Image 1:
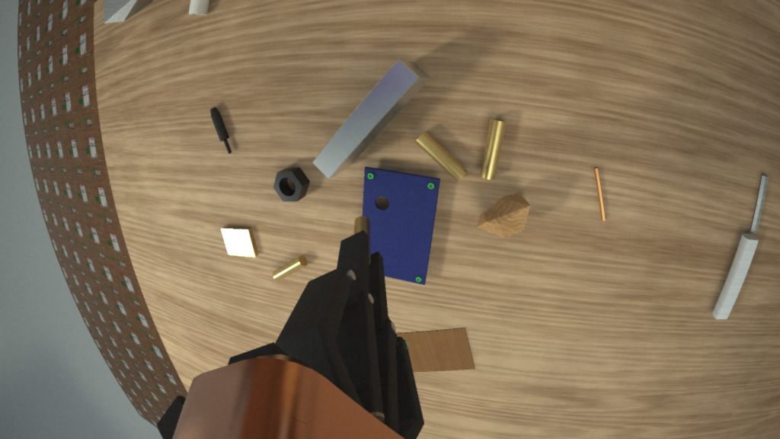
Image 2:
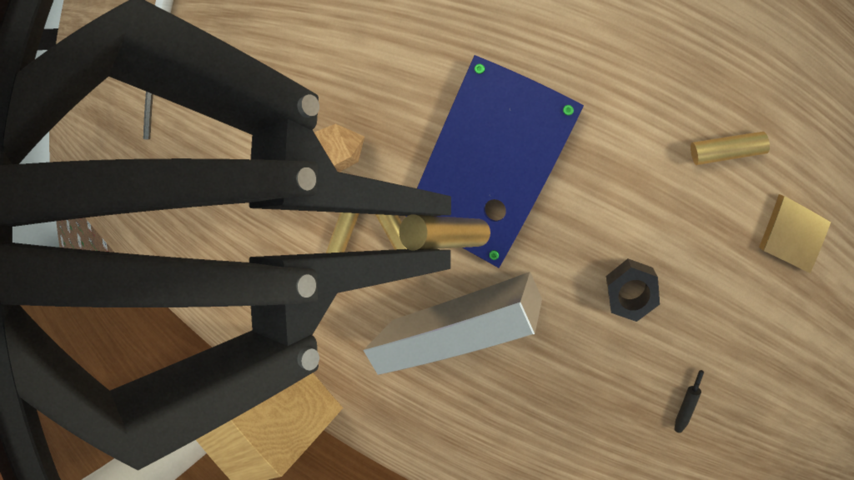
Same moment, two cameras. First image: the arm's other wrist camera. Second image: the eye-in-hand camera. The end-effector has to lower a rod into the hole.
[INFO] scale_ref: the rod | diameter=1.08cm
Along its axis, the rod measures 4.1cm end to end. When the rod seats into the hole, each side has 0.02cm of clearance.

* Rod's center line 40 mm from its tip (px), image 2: (414, 232)
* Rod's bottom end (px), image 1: (362, 223)
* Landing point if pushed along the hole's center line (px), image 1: (380, 203)
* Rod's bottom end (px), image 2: (477, 232)
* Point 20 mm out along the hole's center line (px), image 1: (373, 212)
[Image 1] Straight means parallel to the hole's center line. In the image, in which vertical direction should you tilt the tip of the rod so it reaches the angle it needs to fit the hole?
Down
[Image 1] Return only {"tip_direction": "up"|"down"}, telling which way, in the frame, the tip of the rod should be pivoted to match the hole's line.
{"tip_direction": "down"}
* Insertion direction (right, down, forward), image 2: [0.36, -0.27, 0.89]
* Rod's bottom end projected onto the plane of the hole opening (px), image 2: (496, 211)
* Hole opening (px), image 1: (382, 203)
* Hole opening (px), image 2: (494, 210)
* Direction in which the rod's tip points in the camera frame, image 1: [-0.05, -0.50, 0.86]
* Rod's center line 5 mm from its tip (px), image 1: (362, 227)
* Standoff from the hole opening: 40 mm
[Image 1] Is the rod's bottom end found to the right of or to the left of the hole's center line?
Left
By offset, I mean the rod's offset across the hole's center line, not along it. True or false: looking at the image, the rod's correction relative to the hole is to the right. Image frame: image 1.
True
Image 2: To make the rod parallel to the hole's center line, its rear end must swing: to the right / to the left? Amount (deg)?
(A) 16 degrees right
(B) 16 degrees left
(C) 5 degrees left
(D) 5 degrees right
A
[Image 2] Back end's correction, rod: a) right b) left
a
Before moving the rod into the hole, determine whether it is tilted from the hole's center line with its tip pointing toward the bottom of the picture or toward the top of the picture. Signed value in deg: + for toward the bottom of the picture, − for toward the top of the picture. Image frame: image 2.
+13
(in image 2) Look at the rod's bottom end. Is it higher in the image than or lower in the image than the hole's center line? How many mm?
Lower, 1 mm
